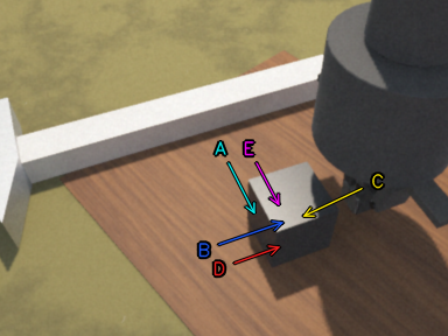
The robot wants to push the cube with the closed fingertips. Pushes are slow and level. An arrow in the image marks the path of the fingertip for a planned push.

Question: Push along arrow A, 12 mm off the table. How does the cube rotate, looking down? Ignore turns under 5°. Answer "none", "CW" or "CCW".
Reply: CCW
